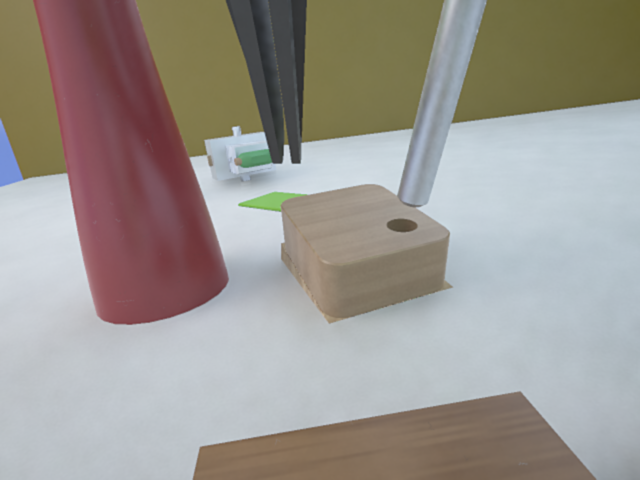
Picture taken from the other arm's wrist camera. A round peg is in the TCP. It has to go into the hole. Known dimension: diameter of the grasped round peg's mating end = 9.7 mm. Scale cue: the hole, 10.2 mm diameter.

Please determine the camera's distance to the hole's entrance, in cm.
13.0 cm
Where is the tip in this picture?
(411, 202)
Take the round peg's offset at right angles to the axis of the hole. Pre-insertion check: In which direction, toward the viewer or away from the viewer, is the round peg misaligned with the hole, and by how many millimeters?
Toward the viewer, 3.1 mm
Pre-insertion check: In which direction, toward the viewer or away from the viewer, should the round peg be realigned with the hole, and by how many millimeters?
Away from the viewer, 3.1 mm
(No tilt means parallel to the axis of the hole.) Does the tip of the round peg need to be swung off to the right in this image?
Yes.
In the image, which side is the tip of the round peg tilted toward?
Left
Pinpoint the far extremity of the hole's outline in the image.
(402, 218)
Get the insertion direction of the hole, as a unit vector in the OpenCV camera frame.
[0.05, 0.88, 0.48]
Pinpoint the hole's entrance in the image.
(401, 225)
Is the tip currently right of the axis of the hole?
yes
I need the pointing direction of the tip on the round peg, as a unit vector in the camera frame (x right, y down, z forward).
[-0.13, 0.86, 0.49]
